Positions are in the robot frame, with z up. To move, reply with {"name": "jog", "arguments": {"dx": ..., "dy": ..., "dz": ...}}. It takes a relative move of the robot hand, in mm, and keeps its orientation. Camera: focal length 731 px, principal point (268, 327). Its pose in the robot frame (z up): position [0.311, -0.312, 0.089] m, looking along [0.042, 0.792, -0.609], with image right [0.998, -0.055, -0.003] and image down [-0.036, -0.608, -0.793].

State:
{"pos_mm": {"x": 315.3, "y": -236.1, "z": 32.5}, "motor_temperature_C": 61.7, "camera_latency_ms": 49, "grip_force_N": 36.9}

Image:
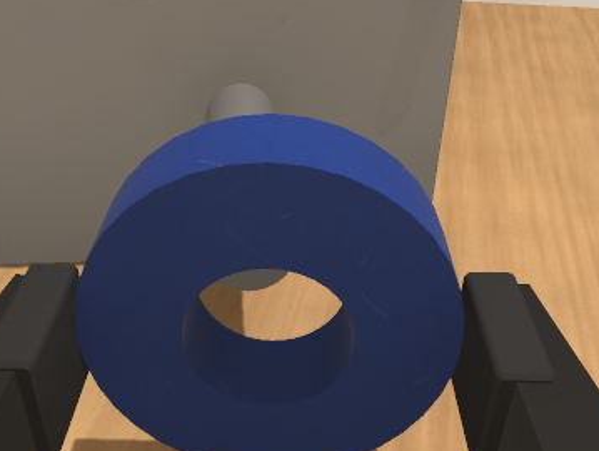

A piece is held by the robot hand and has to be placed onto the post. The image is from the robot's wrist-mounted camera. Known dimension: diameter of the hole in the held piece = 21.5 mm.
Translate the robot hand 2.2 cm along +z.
{"name": "jog", "arguments": {"dx": 0.0, "dy": 0.0, "dz": 22.0}}

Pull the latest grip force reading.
36.9 N

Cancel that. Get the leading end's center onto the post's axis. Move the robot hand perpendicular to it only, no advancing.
{"name": "jog", "arguments": {"dx": -3.0, "dy": 0.0, "dz": 1.0}}
